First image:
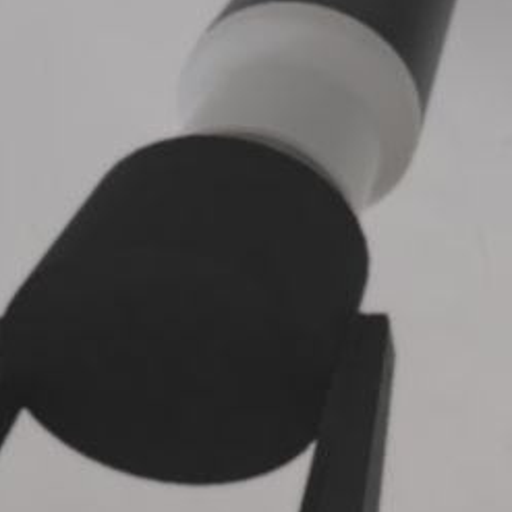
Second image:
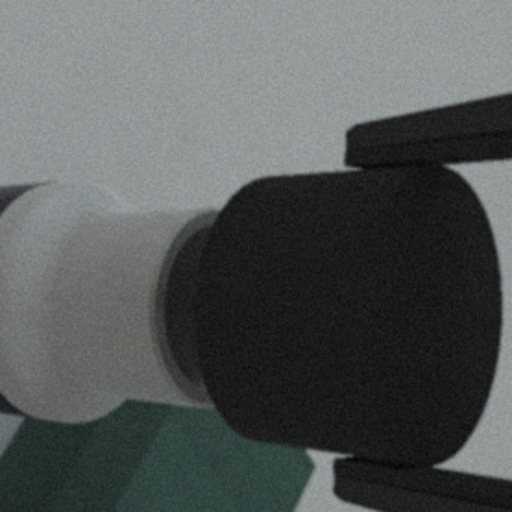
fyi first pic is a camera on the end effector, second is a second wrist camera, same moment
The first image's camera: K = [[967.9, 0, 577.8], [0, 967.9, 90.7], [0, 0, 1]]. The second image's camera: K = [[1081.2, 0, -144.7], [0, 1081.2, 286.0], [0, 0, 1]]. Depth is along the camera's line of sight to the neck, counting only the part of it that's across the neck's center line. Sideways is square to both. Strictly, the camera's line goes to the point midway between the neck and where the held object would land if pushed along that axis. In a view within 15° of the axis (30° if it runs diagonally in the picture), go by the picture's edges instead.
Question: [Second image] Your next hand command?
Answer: It's lined up and straight, so guide it straight on.
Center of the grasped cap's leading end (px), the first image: (230, 250)
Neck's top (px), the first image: (250, 216)
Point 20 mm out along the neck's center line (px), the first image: (176, 366)
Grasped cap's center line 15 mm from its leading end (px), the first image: (171, 371)
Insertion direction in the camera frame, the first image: [0.00, -0.49, 0.87]
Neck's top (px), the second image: (215, 307)
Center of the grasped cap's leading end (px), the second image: (271, 309)
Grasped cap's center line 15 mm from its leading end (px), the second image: (431, 315)
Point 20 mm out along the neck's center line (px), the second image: (418, 315)
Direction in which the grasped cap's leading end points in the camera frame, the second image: [-0.61, -0.02, 0.80]
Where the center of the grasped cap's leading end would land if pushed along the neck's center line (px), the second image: (218, 307)
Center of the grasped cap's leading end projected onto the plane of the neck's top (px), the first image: (249, 212)
